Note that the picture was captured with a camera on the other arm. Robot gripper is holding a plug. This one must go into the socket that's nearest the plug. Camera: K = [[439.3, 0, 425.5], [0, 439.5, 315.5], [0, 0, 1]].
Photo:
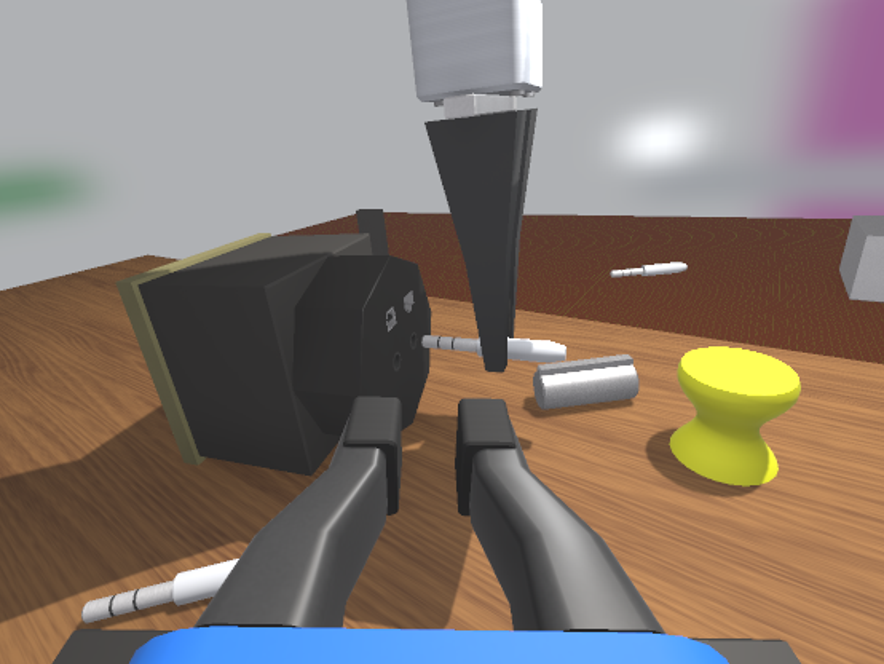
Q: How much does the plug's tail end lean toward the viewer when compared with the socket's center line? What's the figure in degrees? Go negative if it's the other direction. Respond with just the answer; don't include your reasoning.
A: 4
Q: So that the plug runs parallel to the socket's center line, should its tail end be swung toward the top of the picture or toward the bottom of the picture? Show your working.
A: Tip at (423, 341)
50 mm back along its center line: (521, 349)
If it were straight, that would be at (522, 346)
The difference has a component of 2.9 px toward the bottom of the picture
At about 2.13 px/mm, that's 2.9 / 2.13 = 1.4 mm
Its tail end leans asin(1.4 / 50) = 2° that way, so its tip points toward the top of the picture
Answer: up
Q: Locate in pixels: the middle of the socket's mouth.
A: (413, 340)
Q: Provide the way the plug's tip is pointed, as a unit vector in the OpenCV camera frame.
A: [-0.92, -0.06, 0.39]
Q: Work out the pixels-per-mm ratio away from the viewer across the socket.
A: 0.7
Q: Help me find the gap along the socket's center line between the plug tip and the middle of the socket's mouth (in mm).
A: 5.3 mm
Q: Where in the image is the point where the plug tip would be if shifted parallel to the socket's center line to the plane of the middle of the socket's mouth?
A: (413, 340)
